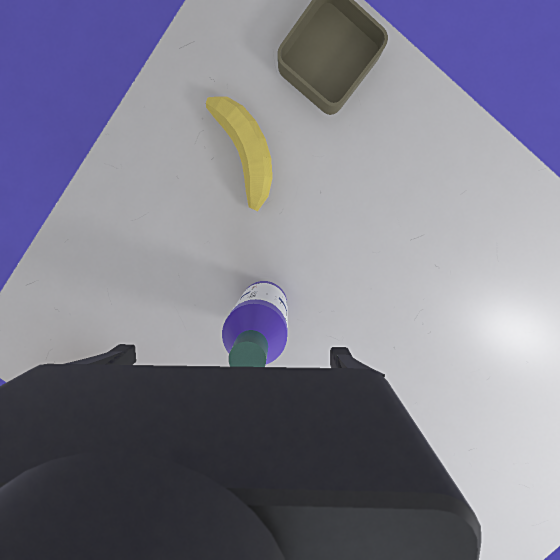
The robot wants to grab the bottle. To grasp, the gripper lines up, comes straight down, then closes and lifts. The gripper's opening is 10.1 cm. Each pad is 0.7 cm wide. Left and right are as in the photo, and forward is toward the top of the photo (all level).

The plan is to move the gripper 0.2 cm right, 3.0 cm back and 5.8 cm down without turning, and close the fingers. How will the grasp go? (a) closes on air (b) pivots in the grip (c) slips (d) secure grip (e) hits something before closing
a
